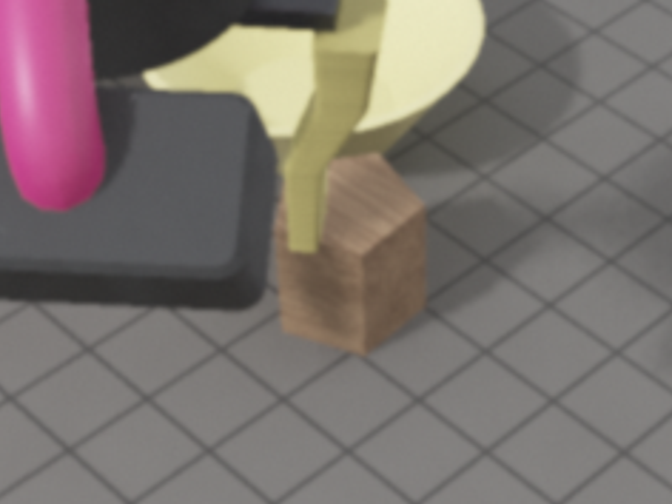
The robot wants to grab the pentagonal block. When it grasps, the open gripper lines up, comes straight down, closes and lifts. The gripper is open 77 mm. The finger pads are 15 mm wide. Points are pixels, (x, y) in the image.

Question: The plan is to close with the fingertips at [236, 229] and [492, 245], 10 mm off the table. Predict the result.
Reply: It's held firmly, and lifts cleanly.
